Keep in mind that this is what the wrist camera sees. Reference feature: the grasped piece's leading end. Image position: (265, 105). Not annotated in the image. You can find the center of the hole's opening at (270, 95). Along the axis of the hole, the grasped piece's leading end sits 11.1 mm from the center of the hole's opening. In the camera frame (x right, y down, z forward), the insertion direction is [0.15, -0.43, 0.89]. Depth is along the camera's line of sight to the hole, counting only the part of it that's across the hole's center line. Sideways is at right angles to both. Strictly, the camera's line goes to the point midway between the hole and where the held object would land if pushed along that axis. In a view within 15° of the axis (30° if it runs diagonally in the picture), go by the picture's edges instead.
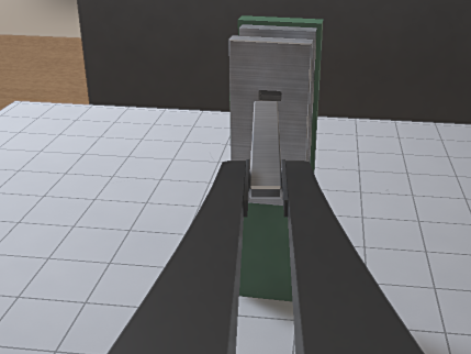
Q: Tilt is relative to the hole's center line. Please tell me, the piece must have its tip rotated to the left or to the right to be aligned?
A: To the right.

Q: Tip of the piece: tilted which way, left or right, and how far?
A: 8° to the left

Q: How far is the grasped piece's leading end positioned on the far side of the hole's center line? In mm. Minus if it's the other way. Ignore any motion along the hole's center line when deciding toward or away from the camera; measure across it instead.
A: 0.1

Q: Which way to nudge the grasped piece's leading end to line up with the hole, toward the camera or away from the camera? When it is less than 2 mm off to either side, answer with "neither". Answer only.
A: neither

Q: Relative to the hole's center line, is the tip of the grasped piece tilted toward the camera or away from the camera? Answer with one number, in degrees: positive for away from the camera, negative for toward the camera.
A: 4

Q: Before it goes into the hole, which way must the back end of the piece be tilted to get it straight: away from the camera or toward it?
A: The back end must be tilted 4° away from the camera.
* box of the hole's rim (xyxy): [258, 89, 281, 101]
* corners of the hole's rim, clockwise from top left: (258, 89), (281, 91), (281, 101), (258, 100)
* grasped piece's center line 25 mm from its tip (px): (265, 128)
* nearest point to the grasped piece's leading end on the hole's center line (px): (265, 104)
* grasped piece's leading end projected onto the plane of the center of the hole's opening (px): (269, 95)
